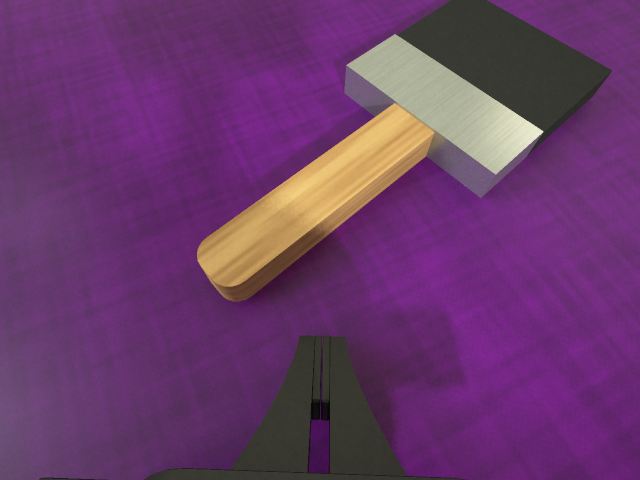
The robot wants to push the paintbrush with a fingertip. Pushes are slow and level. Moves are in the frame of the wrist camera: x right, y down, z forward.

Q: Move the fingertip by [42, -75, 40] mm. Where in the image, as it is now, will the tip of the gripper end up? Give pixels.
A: [436, 110]

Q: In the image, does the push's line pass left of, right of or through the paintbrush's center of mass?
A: Through it

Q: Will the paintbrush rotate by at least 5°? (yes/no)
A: no
